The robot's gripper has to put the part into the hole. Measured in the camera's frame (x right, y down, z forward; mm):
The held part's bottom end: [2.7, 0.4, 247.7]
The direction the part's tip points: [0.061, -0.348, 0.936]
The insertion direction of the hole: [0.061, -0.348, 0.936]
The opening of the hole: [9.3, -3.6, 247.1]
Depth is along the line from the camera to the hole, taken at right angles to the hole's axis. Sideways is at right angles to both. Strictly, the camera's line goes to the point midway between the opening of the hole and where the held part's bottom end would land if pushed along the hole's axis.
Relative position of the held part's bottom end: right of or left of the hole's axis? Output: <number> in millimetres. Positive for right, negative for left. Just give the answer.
-6.2

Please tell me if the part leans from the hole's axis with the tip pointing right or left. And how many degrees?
0°

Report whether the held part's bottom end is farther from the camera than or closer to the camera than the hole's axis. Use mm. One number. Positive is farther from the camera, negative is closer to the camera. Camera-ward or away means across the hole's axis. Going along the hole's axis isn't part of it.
4.5

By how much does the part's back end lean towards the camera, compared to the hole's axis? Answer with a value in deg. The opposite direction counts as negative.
0
